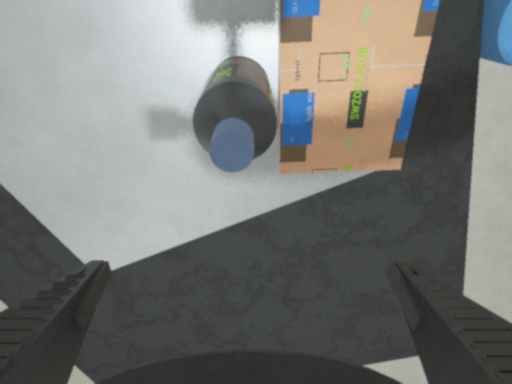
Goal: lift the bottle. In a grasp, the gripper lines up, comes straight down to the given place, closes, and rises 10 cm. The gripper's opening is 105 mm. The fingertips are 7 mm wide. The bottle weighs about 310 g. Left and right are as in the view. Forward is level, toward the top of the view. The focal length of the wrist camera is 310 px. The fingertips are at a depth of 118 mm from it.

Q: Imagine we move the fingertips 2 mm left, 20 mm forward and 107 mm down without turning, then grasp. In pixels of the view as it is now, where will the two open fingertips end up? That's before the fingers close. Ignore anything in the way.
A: (165, 121) and (329, 122)

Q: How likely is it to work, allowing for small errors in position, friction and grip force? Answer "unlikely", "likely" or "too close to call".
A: unlikely

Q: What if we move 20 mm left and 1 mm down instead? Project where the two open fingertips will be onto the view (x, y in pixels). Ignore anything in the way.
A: (58, 265) and (334, 266)

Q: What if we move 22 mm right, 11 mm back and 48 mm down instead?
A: (193, 214) and (390, 215)

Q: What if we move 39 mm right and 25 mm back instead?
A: (219, 309) and (465, 309)
